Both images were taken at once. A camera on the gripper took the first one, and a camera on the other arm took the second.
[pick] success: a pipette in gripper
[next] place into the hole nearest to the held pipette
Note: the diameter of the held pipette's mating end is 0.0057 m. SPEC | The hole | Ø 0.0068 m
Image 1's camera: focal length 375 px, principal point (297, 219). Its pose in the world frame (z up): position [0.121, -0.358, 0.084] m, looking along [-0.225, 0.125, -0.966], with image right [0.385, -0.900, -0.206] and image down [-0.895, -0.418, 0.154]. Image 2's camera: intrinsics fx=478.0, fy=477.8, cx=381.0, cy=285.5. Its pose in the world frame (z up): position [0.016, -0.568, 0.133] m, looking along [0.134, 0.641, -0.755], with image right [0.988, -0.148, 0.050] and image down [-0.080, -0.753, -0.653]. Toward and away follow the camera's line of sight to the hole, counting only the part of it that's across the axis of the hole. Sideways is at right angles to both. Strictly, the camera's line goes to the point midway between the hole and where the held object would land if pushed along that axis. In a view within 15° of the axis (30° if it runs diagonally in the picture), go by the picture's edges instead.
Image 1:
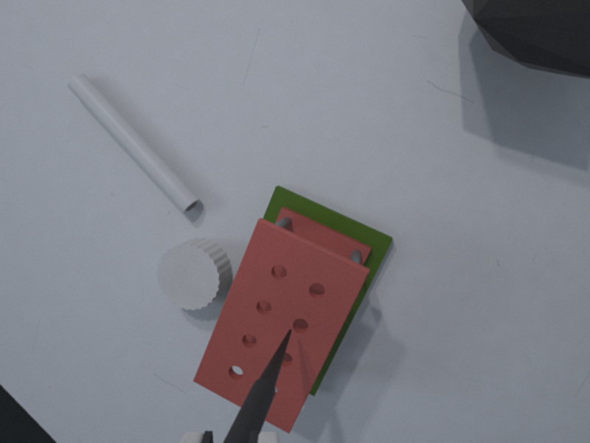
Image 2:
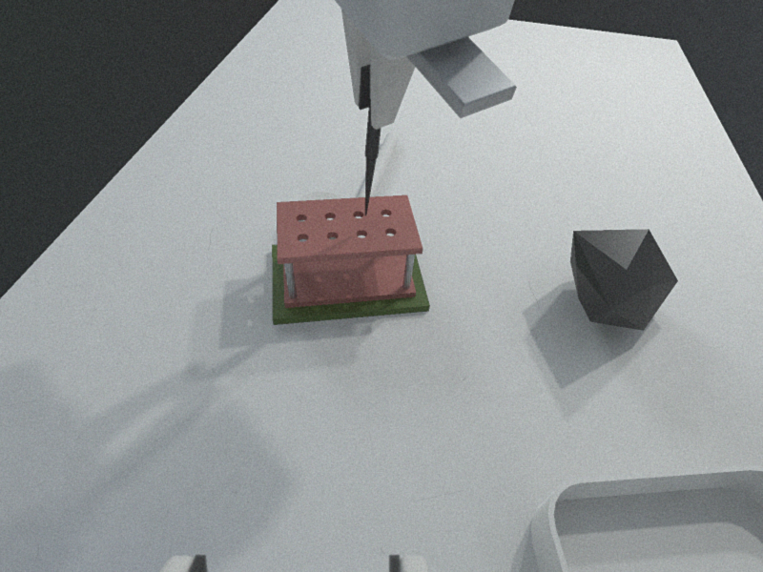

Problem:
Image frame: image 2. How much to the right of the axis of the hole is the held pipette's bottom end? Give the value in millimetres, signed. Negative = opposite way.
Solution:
2.0

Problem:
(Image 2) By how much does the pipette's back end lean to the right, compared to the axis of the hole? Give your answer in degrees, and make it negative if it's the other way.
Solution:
3

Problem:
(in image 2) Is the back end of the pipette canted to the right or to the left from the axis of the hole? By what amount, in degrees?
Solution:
Right, 3 degrees

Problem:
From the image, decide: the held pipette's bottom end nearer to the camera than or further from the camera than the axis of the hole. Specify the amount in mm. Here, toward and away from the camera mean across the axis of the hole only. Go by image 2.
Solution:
Further, 3.2 mm

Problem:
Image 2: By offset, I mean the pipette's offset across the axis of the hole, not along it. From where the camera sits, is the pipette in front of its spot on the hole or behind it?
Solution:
behind

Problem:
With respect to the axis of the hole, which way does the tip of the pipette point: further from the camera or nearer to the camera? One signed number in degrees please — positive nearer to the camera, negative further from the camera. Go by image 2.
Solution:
-1

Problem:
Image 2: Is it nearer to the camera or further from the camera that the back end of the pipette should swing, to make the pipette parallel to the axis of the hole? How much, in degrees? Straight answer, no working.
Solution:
Further, 1 degree
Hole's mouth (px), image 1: (300, 326)
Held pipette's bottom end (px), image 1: (290, 330)
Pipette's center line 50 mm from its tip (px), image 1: (255, 408)
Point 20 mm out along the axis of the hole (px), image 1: (290, 348)
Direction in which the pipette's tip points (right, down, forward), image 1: [0.17, -0.12, 0.98]
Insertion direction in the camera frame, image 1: [0.21, -0.15, 0.97]
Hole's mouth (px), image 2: (361, 233)
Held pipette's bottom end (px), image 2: (365, 215)
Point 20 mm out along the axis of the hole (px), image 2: (362, 207)
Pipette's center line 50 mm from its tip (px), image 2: (372, 141)
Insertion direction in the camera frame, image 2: [-0.05, 0.65, 0.76]
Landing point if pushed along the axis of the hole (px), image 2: (365, 230)
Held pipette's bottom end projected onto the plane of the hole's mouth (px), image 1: (296, 318)

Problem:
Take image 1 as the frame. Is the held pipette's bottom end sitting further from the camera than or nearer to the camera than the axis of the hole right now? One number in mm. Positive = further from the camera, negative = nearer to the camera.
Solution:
-2.4

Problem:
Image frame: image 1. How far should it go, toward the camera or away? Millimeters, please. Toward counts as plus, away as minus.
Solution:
-2.4 mm
